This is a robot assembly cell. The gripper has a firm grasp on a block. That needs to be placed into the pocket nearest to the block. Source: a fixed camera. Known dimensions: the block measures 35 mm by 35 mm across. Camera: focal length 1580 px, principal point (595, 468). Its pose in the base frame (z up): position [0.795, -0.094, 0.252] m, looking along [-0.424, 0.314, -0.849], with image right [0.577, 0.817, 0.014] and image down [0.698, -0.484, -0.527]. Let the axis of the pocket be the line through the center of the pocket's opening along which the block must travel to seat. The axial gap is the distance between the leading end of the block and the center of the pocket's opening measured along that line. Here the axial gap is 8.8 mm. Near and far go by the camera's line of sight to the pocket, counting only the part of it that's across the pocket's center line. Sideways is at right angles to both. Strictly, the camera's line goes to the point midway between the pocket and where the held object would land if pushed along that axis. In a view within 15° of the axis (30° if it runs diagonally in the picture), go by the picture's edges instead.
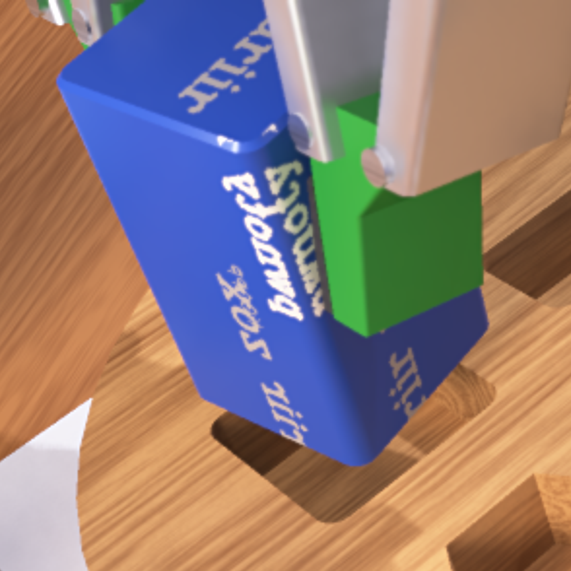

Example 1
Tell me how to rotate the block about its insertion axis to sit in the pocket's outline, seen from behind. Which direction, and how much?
Clockwise, 13 degrees

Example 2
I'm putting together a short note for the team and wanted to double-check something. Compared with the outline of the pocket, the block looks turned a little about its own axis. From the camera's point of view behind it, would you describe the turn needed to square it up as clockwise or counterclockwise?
Clockwise

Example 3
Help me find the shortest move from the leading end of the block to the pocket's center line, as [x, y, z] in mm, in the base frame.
[1.3, -2.5, 0.2]

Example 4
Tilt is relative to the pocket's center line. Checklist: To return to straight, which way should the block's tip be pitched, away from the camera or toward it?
The tip should be pitched 5° toward the camera.

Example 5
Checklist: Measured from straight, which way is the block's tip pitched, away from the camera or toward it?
The tip is pitched 5° away from the camera.

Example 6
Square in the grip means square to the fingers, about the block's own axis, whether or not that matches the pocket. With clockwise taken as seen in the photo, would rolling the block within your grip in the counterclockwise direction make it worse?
Yes

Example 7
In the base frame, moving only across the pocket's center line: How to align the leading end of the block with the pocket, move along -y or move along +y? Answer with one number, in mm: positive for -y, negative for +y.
3

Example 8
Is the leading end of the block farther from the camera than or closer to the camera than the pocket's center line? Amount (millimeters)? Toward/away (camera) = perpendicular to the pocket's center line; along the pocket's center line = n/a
2 mm farther

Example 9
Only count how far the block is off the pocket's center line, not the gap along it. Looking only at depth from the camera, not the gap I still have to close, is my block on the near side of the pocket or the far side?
It's on the far side.

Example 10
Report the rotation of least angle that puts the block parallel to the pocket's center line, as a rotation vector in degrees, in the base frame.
[1, -5, 0]

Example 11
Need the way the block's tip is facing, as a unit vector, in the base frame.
[0.18, 0.03, -0.98]

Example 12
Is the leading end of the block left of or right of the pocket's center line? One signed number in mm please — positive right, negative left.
2

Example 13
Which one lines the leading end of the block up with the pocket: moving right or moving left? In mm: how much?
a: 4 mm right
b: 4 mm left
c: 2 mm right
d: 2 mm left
d

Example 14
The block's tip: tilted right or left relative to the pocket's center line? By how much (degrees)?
2° left

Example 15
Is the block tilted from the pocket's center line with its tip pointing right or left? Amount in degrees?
2° left

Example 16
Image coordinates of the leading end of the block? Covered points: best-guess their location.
(345, 359)

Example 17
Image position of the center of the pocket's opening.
(351, 411)

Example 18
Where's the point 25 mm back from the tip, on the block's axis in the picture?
(305, 242)

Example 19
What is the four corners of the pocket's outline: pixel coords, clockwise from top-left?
(201, 428), (369, 306), (506, 392), (331, 531)

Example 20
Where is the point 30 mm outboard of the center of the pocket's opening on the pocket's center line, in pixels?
(292, 268)

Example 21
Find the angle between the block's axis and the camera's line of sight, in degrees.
46

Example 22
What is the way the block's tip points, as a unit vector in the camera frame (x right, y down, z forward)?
[0.11, 0.63, 0.77]

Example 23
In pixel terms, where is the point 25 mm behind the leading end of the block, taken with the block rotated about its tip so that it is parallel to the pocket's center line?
(295, 236)

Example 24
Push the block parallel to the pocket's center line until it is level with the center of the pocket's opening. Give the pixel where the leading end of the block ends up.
(361, 399)
